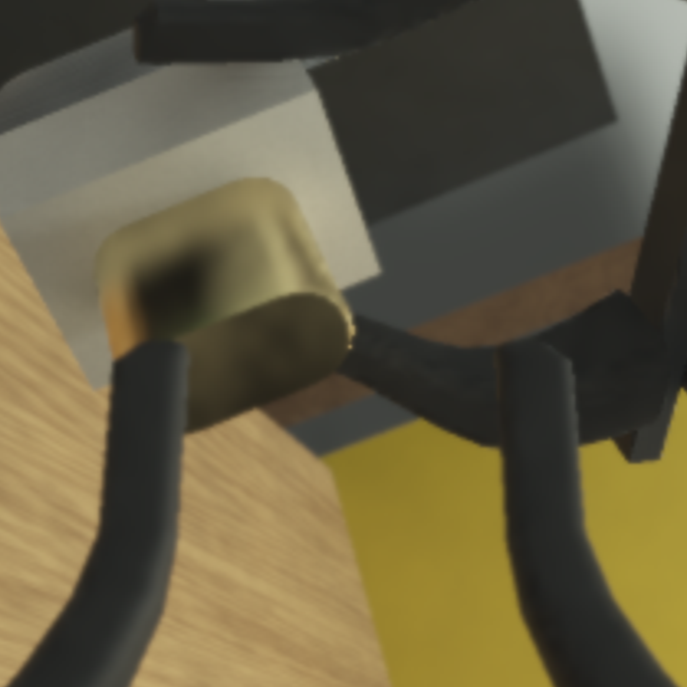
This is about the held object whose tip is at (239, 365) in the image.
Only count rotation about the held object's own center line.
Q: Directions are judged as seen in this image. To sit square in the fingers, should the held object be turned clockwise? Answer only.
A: Yes
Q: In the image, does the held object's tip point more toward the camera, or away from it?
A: Toward
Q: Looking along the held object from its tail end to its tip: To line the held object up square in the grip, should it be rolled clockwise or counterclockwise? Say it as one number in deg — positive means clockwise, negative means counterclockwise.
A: -22.8
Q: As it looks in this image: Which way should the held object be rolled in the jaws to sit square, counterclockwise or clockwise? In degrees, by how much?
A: 22.8 deg clockwise
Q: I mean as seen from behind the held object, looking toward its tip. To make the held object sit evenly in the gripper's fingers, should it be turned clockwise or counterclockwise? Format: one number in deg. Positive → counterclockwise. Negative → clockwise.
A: 22.8
